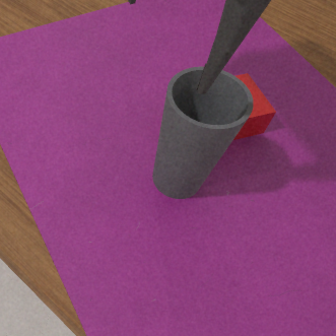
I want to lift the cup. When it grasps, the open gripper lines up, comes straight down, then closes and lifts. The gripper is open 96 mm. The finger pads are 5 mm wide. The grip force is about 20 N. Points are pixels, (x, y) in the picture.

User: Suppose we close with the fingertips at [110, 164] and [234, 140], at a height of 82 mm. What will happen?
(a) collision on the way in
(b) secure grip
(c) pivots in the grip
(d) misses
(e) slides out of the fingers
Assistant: a
